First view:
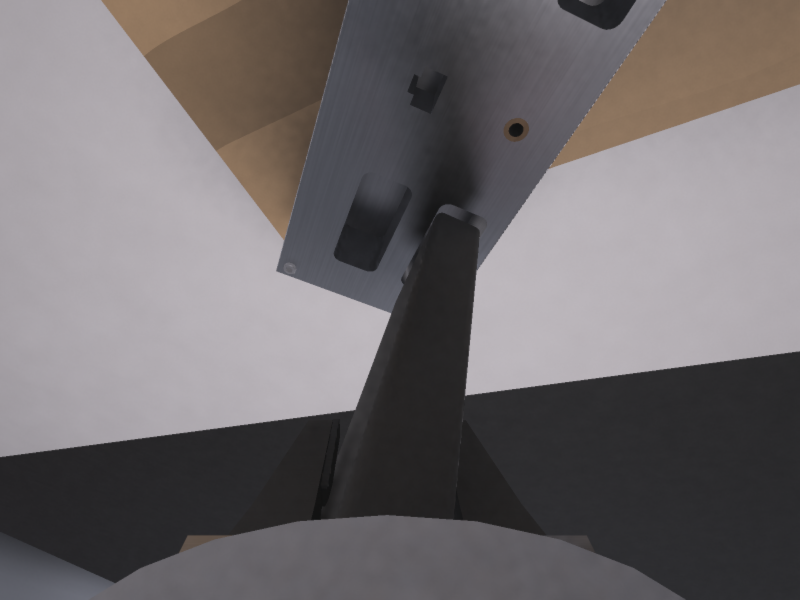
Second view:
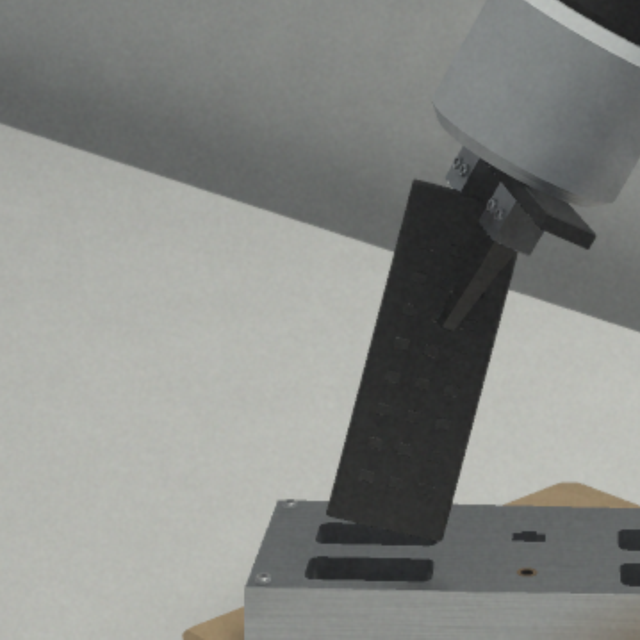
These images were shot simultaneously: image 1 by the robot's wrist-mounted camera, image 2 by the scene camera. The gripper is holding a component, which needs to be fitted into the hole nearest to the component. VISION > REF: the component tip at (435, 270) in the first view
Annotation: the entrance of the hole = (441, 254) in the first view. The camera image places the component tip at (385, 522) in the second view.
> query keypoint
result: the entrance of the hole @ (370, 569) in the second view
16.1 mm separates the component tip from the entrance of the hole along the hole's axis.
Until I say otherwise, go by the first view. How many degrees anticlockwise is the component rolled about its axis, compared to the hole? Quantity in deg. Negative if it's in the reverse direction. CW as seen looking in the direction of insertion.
2
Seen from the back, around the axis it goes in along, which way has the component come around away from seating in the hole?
Counterclockwise
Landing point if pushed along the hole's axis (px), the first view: (438, 242)
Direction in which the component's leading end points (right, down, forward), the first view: [0.20, -0.49, 0.85]
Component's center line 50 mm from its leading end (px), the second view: (420, 387)
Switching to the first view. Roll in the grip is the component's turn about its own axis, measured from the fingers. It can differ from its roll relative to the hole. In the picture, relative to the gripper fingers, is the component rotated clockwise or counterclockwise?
It's rotated clockwise.
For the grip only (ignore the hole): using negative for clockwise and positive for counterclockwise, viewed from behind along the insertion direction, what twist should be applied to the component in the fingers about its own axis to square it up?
21°
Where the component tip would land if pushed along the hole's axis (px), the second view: (384, 565)
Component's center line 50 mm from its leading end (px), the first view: (414, 349)
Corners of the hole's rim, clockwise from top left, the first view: (443, 201), (490, 220), (439, 298), (398, 283)
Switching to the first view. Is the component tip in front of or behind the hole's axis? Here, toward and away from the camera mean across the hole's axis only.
In front
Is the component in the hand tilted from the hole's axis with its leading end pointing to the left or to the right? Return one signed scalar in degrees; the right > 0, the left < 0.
3
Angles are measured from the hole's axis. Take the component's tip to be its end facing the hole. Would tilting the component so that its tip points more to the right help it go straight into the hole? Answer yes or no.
no
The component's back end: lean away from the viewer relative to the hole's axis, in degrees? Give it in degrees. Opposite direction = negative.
-15
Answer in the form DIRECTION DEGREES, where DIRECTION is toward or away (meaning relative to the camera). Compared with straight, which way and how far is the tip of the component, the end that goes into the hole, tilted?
away 15
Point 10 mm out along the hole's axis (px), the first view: (439, 270)
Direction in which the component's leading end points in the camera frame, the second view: [-0.26, 0.97, 0.03]
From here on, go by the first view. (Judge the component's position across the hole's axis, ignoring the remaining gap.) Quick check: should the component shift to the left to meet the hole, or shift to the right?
It should shift to the right.
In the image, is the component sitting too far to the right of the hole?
No
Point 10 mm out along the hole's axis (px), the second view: (370, 542)
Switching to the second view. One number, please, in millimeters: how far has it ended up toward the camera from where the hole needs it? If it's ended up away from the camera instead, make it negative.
-2.8 mm
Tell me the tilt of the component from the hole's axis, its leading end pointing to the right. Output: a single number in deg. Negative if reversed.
-13
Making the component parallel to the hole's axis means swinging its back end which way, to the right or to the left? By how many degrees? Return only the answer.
Left, 13 deg
